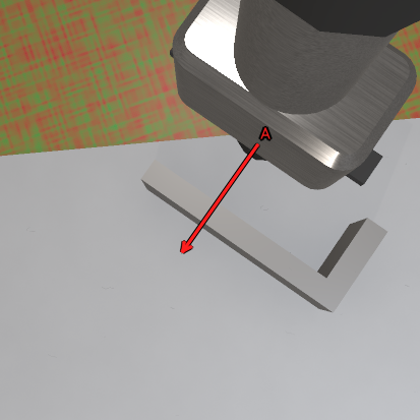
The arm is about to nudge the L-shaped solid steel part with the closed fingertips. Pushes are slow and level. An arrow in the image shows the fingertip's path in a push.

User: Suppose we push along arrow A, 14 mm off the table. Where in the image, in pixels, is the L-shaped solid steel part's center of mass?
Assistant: (266, 242)

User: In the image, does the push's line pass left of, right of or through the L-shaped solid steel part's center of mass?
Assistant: Left of it

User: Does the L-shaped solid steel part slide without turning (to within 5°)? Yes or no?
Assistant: No
